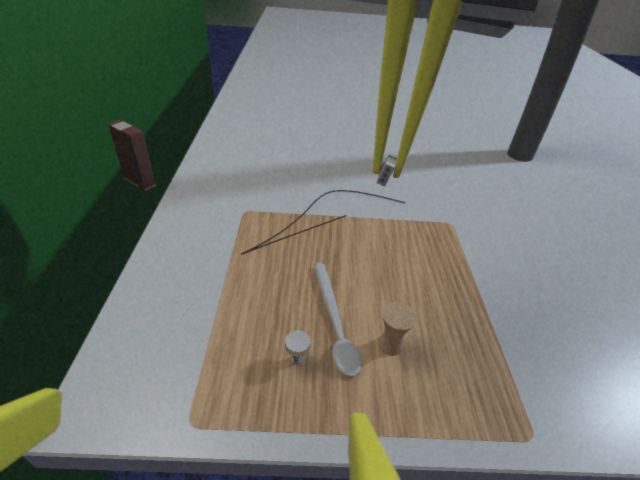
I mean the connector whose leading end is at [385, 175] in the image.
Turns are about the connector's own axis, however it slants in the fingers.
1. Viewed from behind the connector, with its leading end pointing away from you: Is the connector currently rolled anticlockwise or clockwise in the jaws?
anticlockwise
